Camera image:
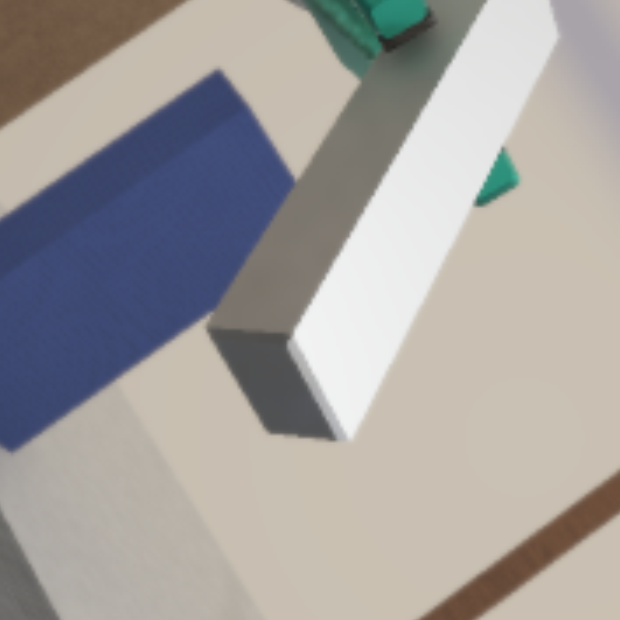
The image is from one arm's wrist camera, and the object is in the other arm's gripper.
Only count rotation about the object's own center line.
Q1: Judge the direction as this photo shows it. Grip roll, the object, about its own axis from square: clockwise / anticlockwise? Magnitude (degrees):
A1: 11 deg clockwise
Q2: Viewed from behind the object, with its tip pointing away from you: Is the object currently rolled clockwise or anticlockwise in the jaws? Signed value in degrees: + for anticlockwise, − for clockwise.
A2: +11
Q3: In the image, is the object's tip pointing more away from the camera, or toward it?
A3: toward
